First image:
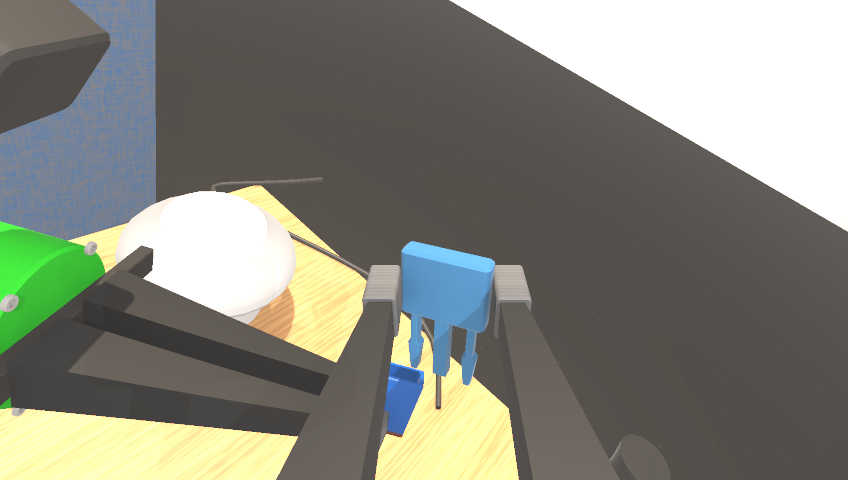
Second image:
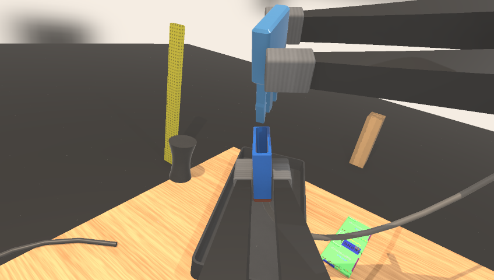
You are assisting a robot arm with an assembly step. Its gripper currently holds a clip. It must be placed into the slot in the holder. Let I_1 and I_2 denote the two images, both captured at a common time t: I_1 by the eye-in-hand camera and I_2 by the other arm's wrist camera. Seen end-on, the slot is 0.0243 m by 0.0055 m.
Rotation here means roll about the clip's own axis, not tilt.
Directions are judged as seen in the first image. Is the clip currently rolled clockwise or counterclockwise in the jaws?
Clockwise
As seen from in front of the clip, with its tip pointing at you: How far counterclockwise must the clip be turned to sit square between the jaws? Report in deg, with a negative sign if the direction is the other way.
-20
